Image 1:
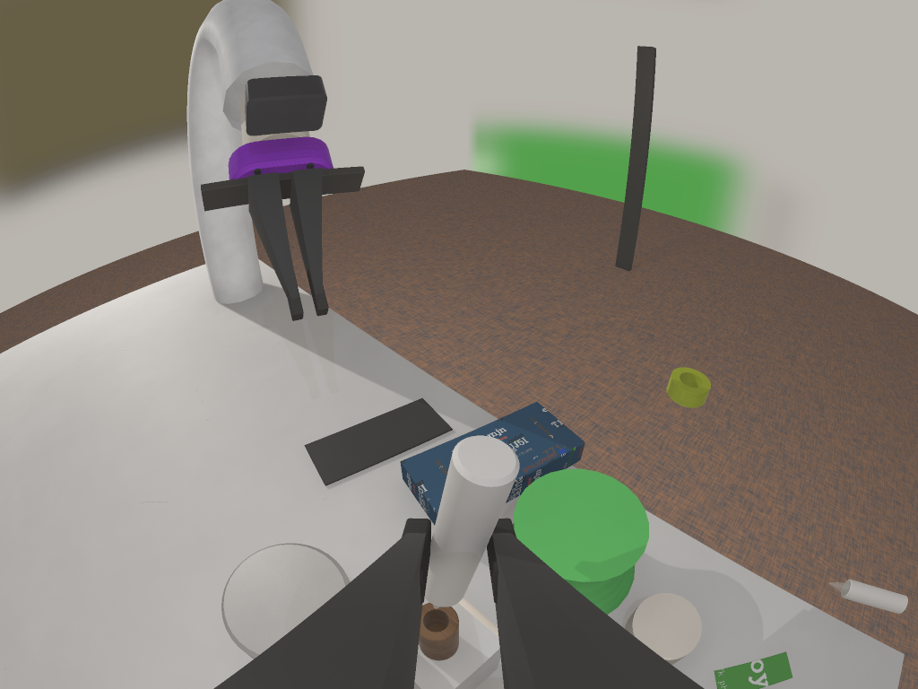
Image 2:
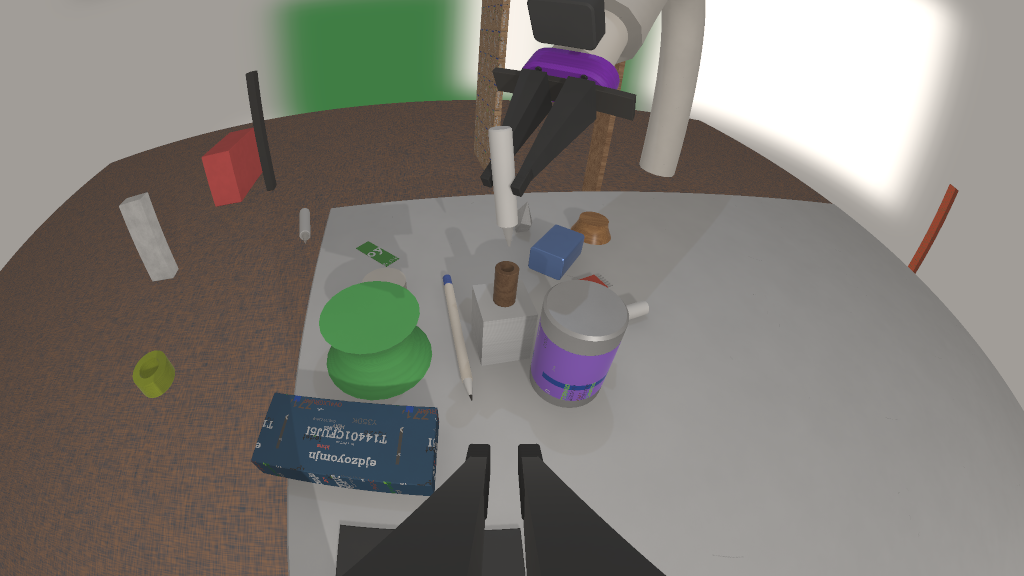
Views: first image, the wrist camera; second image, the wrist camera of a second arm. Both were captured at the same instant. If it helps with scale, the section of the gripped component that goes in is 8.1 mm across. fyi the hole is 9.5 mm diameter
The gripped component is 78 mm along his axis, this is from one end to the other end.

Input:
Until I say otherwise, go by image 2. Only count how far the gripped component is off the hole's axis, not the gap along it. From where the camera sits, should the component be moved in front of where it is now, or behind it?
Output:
in front

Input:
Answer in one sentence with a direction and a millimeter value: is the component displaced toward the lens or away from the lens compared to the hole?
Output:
It is displaced 1.3 mm away from the lens.

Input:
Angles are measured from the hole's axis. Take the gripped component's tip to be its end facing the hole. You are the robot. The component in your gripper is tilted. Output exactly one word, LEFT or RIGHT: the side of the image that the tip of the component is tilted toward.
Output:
RIGHT

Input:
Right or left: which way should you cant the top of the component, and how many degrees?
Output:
Right, 9 degrees

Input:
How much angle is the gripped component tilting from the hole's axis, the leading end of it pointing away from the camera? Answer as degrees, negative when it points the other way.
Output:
-4

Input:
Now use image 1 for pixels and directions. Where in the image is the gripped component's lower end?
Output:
(436,606)

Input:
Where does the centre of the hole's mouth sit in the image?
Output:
(436,620)

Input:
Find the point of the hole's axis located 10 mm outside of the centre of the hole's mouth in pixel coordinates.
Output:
(434,611)

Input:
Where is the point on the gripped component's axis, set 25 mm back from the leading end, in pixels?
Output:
(447,575)

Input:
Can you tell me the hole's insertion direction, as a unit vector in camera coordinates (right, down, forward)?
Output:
[0.00, 0.85, 0.53]

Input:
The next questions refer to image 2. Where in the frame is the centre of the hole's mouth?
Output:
(507,267)

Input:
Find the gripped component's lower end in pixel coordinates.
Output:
(509,246)

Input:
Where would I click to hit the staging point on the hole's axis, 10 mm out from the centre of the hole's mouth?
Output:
(508,255)

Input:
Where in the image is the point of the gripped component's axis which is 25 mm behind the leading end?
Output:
(506,211)

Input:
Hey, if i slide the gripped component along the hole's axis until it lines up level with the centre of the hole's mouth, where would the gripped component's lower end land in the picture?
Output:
(507,266)

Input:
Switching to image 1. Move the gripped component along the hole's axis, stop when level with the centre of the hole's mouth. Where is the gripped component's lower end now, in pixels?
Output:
(438,623)

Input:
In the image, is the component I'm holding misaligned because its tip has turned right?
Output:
No
